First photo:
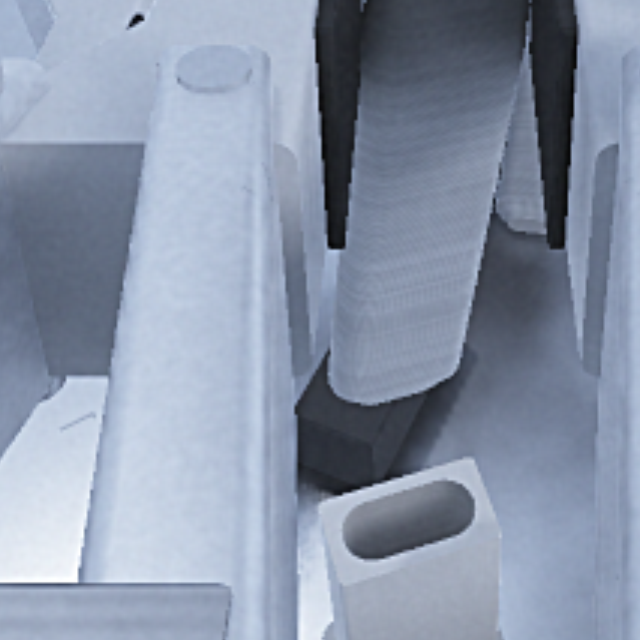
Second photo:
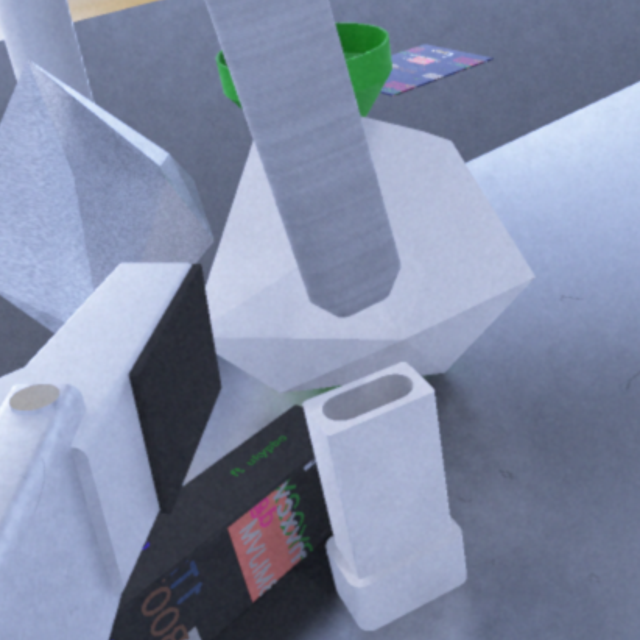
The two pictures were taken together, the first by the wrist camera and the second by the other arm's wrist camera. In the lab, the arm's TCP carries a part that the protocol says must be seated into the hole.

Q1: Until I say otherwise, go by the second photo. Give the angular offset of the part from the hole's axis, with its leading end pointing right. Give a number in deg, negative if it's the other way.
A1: 7
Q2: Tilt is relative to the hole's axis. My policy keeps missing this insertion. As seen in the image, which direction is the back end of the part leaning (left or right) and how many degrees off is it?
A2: Left, 7 degrees
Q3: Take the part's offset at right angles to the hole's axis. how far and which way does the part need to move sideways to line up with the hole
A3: 1.7 mm left
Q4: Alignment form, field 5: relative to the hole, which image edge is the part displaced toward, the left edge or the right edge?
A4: Right edge
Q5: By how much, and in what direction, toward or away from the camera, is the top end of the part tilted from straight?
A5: 4° away from the camera
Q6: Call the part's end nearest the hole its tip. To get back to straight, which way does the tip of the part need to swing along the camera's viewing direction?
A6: Away from the camera
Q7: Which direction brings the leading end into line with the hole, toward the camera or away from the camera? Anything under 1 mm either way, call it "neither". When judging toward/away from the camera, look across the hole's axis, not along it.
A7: Away
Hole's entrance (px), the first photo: (409, 519)
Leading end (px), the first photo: (392, 384)
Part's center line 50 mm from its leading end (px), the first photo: (433, 104)
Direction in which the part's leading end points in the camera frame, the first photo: [-0.10, 0.71, 0.69]
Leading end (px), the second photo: (362, 303)
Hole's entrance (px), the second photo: (368, 396)
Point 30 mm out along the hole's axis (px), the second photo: (341, 245)
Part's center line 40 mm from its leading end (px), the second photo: (283, 47)
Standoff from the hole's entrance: 21.8 mm
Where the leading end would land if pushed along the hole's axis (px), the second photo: (381, 411)
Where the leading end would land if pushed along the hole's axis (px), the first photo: (398, 482)
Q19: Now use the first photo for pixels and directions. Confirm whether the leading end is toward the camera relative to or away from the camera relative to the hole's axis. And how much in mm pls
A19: Away, 5.2 mm
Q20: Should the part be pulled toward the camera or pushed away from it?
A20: pulled
